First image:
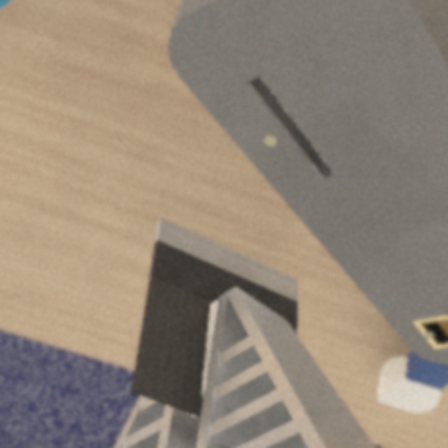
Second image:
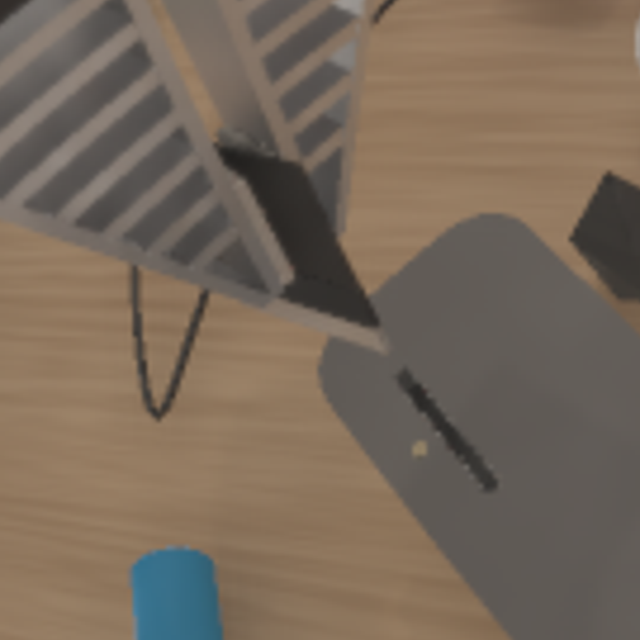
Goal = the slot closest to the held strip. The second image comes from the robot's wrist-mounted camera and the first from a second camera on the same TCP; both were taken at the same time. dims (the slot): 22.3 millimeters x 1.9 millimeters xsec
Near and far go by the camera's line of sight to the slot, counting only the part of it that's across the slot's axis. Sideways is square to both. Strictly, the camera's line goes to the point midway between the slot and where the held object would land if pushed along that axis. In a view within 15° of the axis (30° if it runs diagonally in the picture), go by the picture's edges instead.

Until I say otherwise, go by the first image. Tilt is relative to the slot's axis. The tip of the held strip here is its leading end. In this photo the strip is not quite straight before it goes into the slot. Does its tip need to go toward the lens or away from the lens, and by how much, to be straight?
Toward the lens, 8°

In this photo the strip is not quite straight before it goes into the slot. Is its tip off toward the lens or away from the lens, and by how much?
Away from the lens, 8°

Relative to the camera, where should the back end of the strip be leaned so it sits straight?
Away from the camera

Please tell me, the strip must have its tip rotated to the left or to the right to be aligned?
To the right.

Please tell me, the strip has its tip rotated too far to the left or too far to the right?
Too far to the left.

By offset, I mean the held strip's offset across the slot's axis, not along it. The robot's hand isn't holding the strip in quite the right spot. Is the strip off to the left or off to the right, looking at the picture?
It's off to the left.

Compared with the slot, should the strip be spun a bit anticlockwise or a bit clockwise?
clockwise

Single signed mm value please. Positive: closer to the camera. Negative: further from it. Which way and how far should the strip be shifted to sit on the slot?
-1

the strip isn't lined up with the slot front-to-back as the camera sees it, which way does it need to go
back, away from the camera

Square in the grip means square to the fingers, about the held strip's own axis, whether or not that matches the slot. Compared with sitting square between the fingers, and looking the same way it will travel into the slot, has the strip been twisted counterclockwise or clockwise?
counterclockwise

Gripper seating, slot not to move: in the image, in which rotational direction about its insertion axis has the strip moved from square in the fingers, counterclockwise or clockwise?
Counterclockwise

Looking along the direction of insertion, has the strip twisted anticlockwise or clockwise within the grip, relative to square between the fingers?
anticlockwise
